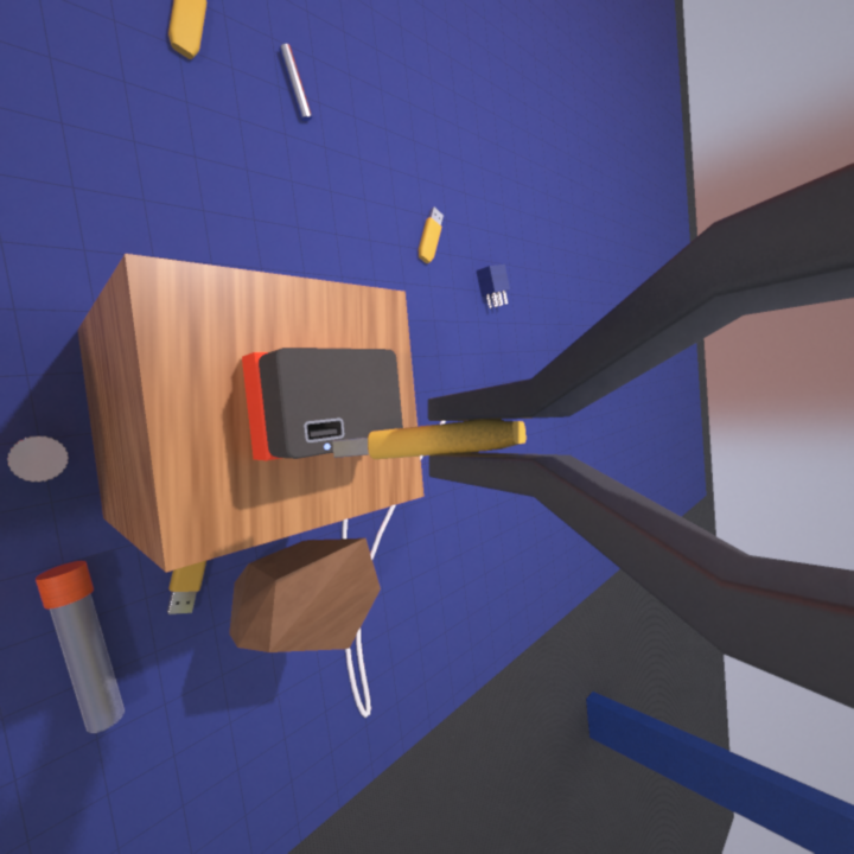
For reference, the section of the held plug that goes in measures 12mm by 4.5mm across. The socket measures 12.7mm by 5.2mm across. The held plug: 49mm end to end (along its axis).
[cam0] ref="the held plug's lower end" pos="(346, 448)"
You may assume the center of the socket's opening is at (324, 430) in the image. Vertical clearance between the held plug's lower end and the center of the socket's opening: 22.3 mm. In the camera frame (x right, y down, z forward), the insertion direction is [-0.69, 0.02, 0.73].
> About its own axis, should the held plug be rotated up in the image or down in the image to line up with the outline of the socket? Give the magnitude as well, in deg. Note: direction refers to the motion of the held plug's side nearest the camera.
5° down

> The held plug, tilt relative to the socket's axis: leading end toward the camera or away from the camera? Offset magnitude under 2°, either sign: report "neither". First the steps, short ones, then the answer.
If it were straight, the held plug would be seen about 33° from end-on
It's seen about 53° from end-on
Its back end leans 53 - 33 = 20° away from the camera, so its leading end points toward the camera
So: Toward

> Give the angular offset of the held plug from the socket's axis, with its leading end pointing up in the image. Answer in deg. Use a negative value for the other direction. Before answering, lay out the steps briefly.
Leading end at (346, 448)
30 mm back along its center line: (444, 439)
If it were straight, that would be at (419, 450)
The difference has a component of 11.2 px up in the image
At about 4.21 px/mm, that's 11.2 / 4.21 = 2.7 mm
Its back end leans asin(2.7 / 30) = 5° that way, so its leading end points down in the image
So: -5

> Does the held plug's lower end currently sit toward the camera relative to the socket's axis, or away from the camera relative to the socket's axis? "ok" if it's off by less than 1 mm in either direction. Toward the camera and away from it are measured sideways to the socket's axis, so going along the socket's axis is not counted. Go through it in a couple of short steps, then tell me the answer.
Leading end at (346, 448), socket at (324, 430)
Gap along the axis ≈ 22.3 mm
Pushed straight in, it lands at (307, 447)
Its miss has a component of 17.7 px toward the camera
Scale that way ≈ 2.82 px/mm
Offset = 17.7 / 2.82 = 6.3 mm
So: Toward

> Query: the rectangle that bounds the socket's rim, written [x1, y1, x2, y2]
[306, 420, 342, 440]

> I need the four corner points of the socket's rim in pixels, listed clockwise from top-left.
(306, 424), (340, 420), (342, 435), (308, 440)

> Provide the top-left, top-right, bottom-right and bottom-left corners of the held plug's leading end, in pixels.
(332, 440), (358, 440), (359, 455), (333, 457)

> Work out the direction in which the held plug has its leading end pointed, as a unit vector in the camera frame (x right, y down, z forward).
[-0.89, 0.10, 0.44]

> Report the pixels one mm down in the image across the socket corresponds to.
3.1

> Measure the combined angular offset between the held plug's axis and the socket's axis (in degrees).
21
